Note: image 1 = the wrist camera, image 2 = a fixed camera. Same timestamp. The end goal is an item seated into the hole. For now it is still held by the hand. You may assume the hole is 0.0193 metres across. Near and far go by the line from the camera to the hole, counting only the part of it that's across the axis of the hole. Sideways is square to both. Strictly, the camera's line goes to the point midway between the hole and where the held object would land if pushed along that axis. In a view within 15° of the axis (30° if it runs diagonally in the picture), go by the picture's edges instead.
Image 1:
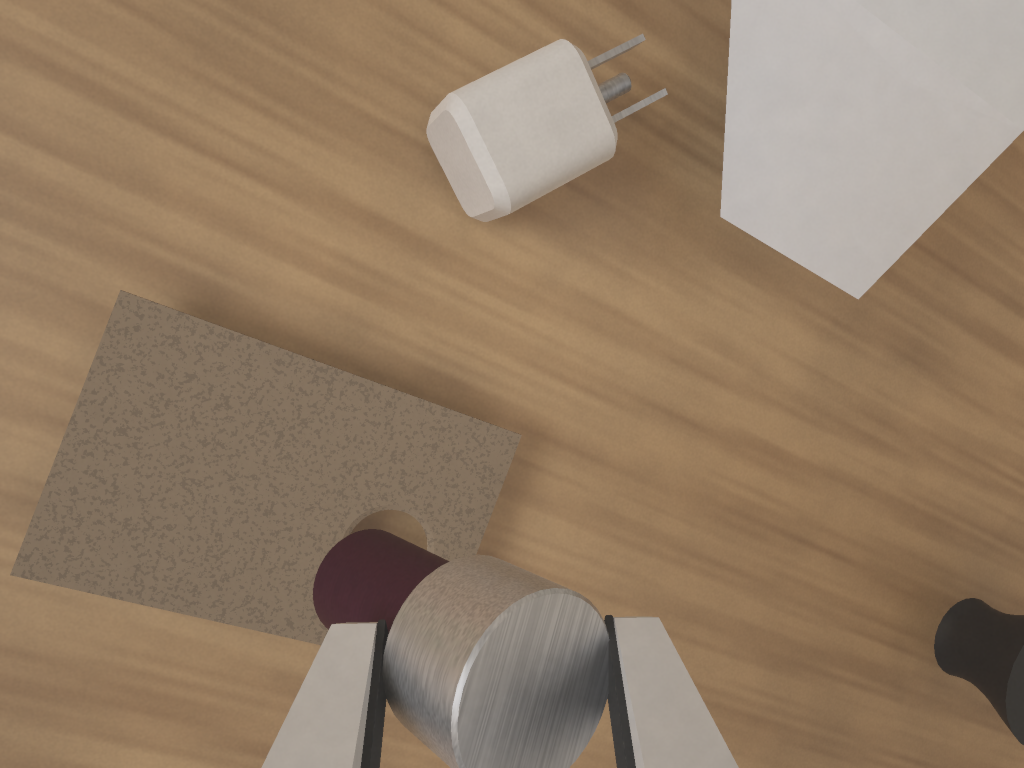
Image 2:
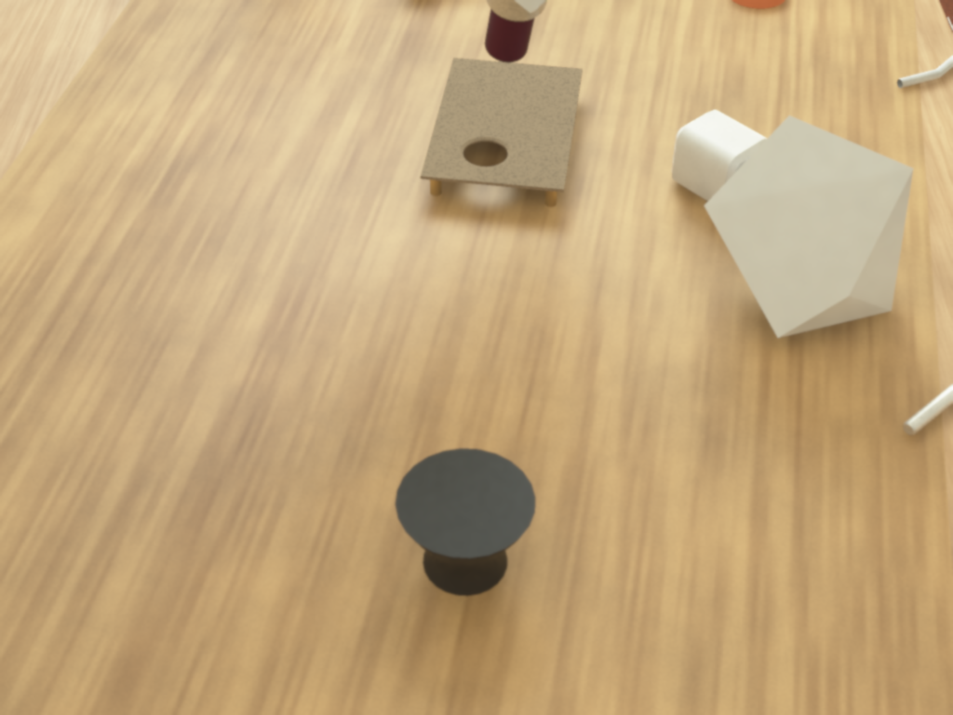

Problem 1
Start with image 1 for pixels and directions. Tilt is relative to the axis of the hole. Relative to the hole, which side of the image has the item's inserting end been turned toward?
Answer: Left
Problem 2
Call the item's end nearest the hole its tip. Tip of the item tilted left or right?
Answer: Left
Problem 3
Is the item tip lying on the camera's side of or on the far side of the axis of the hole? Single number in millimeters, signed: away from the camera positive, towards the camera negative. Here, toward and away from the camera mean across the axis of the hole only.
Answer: -14.3
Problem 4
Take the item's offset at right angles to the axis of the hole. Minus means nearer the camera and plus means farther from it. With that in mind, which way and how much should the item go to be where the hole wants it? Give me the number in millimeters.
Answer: +14.3 mm
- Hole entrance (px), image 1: [387, 551]
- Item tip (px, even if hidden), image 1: [359, 579]
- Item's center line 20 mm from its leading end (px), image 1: [420, 618]
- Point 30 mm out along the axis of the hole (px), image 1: [413, 603]
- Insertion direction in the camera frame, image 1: [-0.31, -0.11, 0.94]
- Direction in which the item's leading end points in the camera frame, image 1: [-0.61, -0.07, 0.79]
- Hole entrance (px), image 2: [485, 151]
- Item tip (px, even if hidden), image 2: [505, 48]
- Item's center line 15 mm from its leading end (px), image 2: [510, 24]
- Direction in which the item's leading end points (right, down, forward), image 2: [-0.11, 0.45, 0.89]
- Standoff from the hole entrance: 42.3 mm
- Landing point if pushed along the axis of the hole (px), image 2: [503, 132]
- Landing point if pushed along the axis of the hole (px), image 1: [335, 509]
